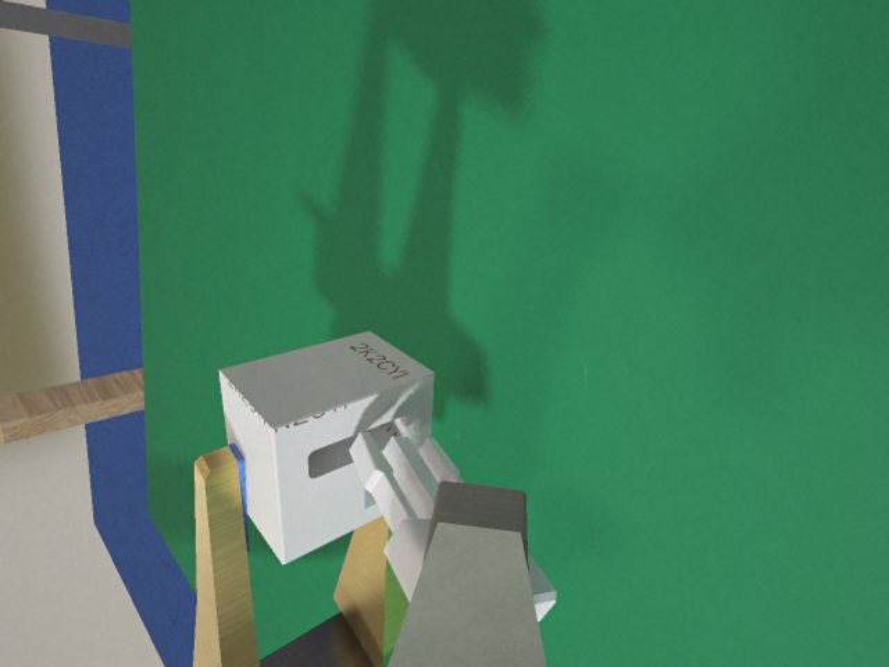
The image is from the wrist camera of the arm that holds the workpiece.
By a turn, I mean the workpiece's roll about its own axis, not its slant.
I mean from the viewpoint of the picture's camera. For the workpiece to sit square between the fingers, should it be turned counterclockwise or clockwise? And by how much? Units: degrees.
counterclockwise, 24°

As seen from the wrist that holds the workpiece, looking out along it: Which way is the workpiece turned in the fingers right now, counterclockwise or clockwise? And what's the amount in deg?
clockwise, 24°

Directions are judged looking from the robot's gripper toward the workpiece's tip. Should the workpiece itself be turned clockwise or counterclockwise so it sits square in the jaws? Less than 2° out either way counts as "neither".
counterclockwise
